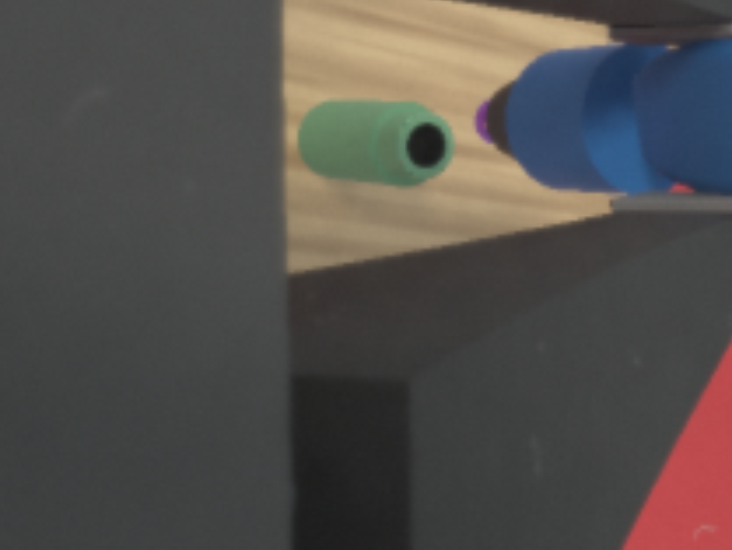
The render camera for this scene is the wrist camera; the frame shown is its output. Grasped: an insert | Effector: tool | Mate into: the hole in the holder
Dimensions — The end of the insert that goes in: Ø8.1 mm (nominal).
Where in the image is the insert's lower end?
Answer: (494, 121)
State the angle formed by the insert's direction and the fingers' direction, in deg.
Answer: 56°
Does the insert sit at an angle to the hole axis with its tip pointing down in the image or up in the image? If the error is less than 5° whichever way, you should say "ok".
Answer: ok
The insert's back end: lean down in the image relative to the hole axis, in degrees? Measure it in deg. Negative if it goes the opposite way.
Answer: -1
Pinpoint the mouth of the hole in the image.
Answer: (426, 145)
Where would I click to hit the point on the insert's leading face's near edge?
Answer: (474, 120)
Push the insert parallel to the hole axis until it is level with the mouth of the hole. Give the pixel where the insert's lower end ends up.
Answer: (410, 117)
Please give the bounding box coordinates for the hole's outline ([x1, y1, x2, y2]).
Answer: [407, 124, 445, 166]
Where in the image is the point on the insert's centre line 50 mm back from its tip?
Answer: (667, 118)
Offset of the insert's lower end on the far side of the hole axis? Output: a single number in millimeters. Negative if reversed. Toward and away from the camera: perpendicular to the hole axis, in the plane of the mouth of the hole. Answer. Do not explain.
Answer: -4
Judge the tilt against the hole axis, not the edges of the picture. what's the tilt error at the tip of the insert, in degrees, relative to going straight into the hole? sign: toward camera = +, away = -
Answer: -5°
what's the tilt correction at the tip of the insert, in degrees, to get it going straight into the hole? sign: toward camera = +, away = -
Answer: +5°
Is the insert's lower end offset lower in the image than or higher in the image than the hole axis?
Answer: higher
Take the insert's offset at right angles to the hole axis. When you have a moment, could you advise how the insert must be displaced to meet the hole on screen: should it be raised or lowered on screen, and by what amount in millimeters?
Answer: Lowered, 5 mm
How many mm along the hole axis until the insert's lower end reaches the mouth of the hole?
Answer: 29 mm
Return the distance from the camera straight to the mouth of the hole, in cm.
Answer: 24.1 cm
